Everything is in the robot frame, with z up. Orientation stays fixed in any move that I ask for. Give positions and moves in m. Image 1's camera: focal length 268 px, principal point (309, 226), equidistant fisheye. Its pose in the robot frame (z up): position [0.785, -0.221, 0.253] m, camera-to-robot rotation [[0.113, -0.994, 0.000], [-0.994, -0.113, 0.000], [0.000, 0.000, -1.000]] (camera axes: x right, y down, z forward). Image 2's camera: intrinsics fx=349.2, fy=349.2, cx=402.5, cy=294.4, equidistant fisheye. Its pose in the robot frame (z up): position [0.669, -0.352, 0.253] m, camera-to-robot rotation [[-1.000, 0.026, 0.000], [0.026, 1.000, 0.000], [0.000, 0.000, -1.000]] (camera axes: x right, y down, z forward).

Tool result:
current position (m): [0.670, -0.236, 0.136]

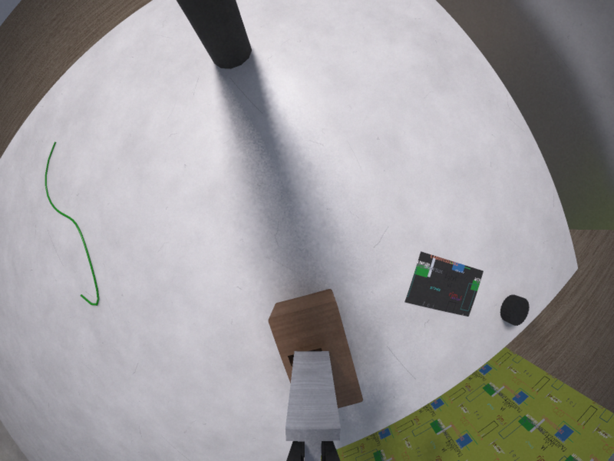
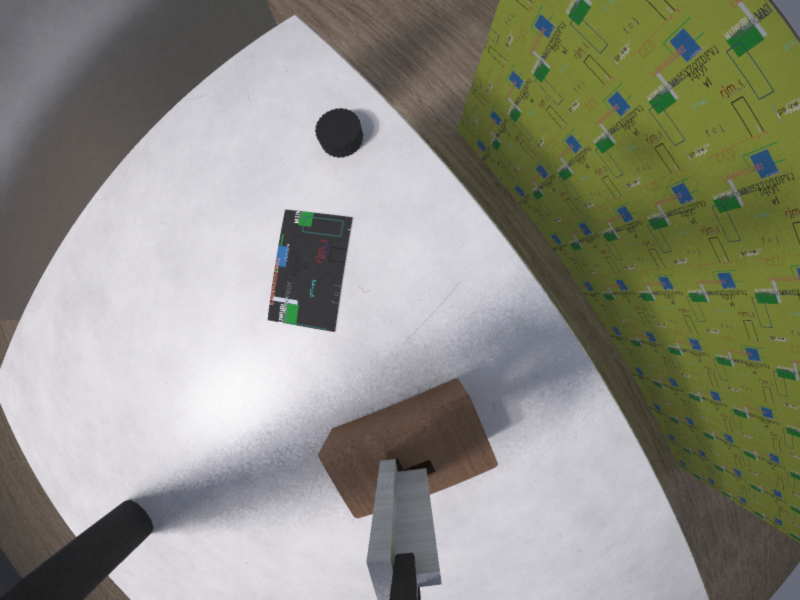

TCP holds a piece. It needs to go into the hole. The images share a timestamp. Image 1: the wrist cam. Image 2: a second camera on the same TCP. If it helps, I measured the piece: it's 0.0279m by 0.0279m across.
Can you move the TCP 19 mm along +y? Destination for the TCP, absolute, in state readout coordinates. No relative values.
[0.670, -0.217, 0.136]
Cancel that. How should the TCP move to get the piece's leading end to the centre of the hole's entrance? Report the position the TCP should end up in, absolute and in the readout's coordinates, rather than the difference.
[0.666, -0.234, 0.129]
